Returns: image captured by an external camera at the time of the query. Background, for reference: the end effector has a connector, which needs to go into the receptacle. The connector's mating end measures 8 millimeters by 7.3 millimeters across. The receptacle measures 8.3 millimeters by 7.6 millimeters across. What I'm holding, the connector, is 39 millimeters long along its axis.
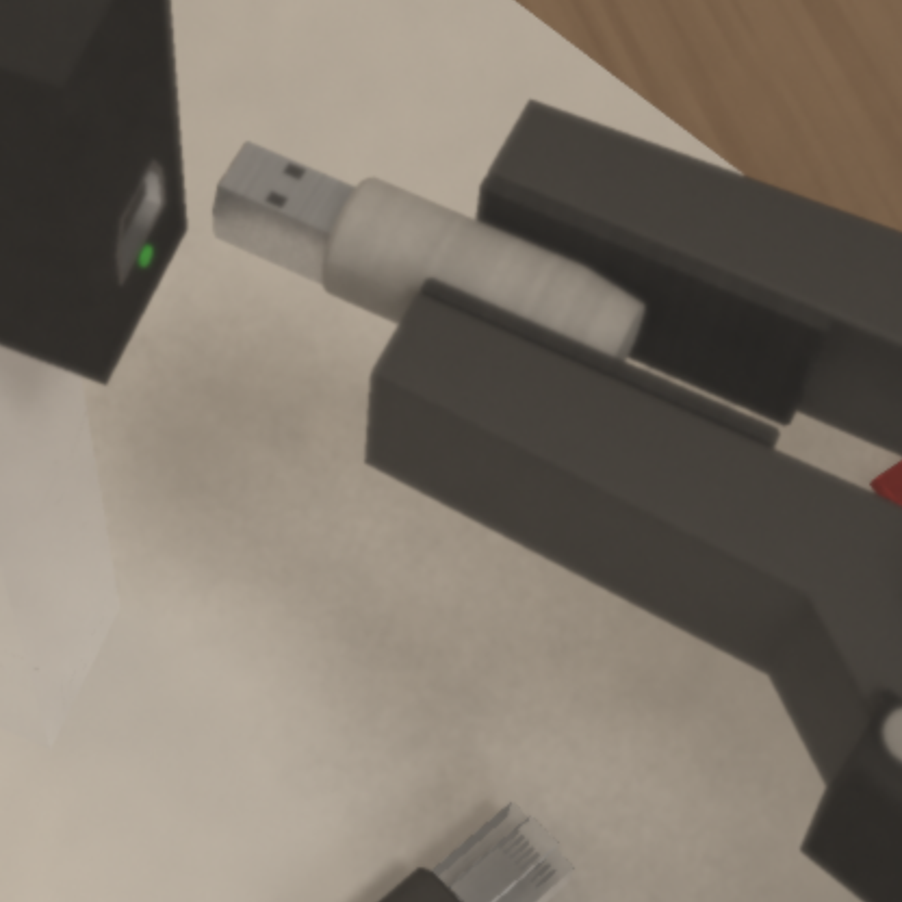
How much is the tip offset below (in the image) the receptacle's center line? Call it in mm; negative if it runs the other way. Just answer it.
-6

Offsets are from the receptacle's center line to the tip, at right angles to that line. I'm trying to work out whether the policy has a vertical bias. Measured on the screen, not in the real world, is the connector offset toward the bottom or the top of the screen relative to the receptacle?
Top

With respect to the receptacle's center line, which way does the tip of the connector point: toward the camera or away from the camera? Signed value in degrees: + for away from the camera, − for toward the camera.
2.5

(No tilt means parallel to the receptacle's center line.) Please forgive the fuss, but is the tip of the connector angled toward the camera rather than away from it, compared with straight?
No

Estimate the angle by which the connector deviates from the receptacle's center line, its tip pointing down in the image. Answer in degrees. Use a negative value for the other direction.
-4.4

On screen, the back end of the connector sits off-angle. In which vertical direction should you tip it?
Up

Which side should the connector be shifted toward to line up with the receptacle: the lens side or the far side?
the lens side

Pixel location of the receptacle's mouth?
(139, 217)

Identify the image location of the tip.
(232, 183)

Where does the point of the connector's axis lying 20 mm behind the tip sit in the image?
(424, 267)

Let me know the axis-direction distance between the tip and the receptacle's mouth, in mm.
5

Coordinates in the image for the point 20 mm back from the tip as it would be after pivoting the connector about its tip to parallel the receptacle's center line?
(431, 252)

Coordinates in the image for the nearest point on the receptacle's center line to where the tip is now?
(185, 233)

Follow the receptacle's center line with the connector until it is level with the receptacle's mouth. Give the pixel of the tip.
(188, 168)
